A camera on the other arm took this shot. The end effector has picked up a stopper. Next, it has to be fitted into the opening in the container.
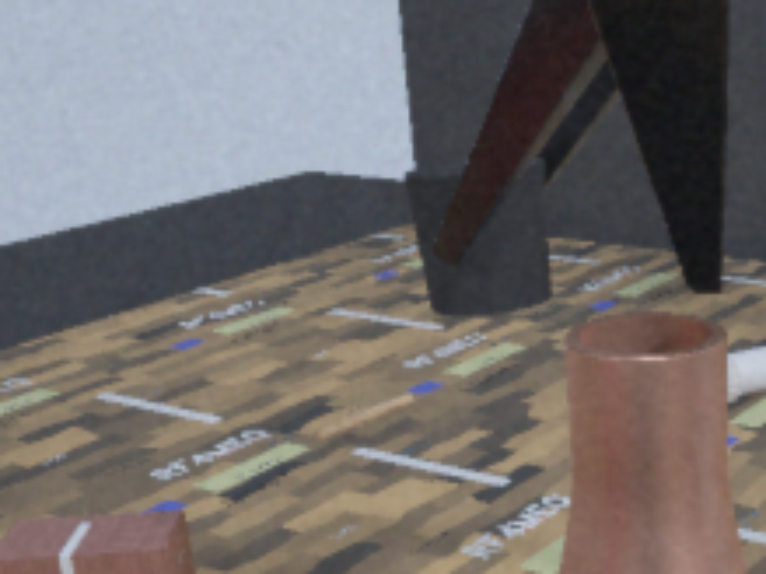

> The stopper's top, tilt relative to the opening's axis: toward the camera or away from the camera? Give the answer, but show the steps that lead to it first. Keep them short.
If it were straight, the stopper would be seen about 75° from end-on
It's seen about 79° from end-on
Its top leans 79 - 75 = 4° away from the camera, so its lower end points toward the camera
So: Away
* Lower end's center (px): (492, 302)
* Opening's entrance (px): (645, 333)
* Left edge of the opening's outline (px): (579, 336)
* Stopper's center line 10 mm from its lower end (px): (485, 256)
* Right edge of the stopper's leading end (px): (552, 296)
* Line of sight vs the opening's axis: 73°
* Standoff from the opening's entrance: 4.8 mm
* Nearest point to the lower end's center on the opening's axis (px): (644, 312)
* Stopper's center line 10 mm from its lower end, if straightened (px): (488, 257)
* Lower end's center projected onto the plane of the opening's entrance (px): (493, 323)
